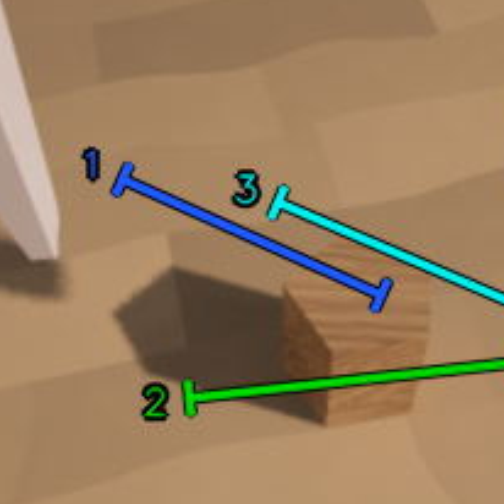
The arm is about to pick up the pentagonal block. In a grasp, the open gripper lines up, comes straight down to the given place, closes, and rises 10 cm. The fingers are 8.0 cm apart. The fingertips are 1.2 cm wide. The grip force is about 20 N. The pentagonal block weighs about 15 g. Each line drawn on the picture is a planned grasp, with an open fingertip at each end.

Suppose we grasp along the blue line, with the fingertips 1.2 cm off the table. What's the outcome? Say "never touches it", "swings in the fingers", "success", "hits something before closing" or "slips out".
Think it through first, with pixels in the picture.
Open fingertips: (122, 179) and (381, 295)
Way in: a finger hits the pentagonal block at (386, 246).
Answer: hits something before closing
